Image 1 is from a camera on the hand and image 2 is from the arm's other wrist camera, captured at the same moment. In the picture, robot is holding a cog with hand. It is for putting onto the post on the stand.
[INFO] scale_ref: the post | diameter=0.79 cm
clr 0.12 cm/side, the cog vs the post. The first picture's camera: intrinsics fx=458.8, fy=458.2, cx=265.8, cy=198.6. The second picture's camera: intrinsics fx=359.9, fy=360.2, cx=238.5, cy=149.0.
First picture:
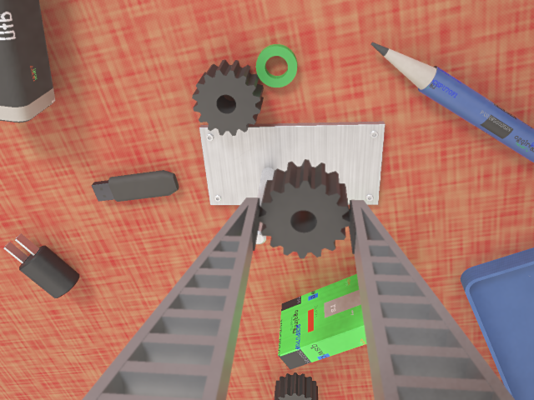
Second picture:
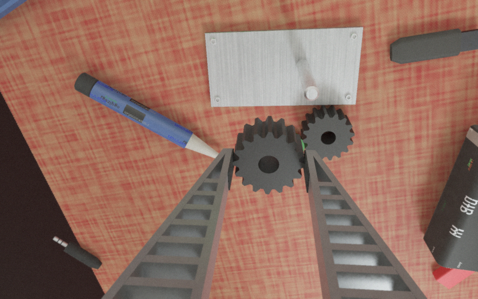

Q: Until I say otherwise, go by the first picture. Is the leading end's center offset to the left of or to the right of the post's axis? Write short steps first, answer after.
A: Leading end at [305, 197], post at [257, 239]
Gap along the axis ≈ 6.1 mm
Pushed straight on, it lands at [305, 190]
Its miss has a component of 42.4 px right
Scale that way ≈ 2.23 px/mm
Offset = 42.4 / 2.23 = 19.0 mm
=> Right
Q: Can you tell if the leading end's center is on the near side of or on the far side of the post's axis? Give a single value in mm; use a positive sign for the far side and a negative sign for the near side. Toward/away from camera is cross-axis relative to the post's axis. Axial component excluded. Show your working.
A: The first picture: leading end at [305, 197], post at [257, 239]
The second picture: leading end at [268, 146], post at [311, 94]
Let g be the gap along the axis, d the offset away from the first picture's camera, and s the offset to the right in the first picture
s ≈ 19.0 mm
In the first picture it looks -20.4 mm out along the axis: 0.61 g + 0.79 d - 0.06 s = -20.4
In the second picture it looks 18.8 mm out along the axis: 0.32 g - 0.85 d - 0.41 s = 18.8
Solving: g = 6.0 mm, d = -29.0 mm
=> -29.0
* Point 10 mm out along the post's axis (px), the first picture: [255, 252]
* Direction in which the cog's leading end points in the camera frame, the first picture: [0.10, -0.49, 0.87]
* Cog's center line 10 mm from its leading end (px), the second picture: [268, 155]
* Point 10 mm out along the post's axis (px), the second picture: [313, 100]
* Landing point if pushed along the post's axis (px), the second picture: [268, 141]
